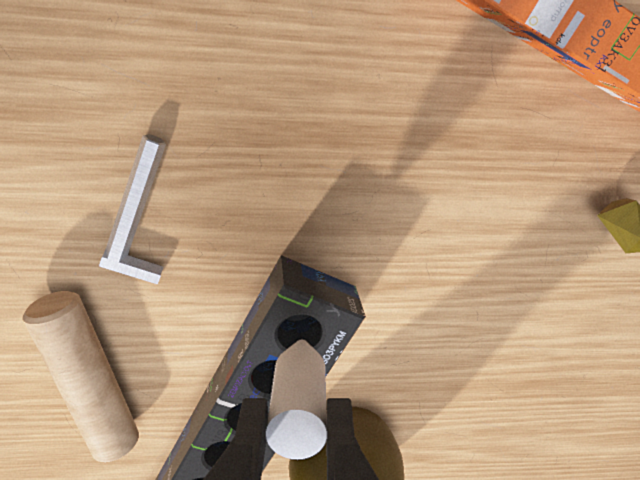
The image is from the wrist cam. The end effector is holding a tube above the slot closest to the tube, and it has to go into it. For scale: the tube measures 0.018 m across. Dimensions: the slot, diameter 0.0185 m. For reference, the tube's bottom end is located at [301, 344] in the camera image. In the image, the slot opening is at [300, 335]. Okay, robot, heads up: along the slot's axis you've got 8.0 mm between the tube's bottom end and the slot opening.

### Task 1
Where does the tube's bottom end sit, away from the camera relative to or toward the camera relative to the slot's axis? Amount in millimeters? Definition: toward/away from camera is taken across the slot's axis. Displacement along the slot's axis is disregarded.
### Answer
toward, 1.3 mm
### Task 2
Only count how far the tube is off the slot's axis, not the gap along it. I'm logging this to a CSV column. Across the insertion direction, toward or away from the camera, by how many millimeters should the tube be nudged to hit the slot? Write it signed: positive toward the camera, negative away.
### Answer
-1.3
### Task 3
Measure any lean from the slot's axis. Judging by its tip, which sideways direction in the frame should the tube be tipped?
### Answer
Left
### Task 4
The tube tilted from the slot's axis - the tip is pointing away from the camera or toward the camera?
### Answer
away
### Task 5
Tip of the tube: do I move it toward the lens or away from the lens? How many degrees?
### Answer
Toward the lens, 8°
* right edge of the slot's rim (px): [323, 331]
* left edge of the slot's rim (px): [277, 338]
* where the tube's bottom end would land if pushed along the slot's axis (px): [300, 332]
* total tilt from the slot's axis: 10°
